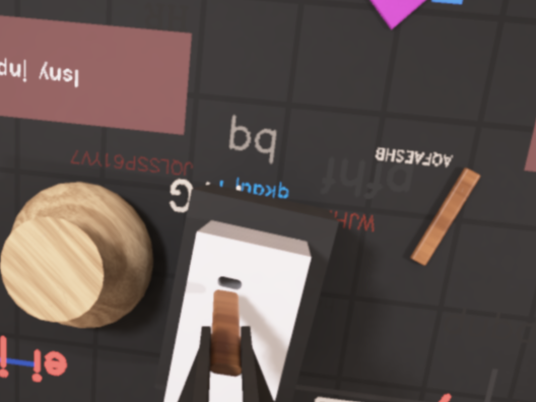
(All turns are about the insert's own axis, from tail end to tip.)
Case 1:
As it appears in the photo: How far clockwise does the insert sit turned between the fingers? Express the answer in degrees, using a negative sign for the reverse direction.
10
